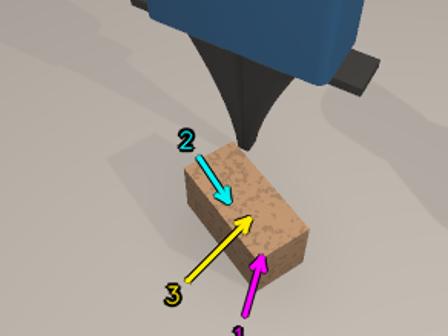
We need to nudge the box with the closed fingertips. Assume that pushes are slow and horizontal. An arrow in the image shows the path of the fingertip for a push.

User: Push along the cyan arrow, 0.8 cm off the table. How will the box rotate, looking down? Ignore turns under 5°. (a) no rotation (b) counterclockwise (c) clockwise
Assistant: a
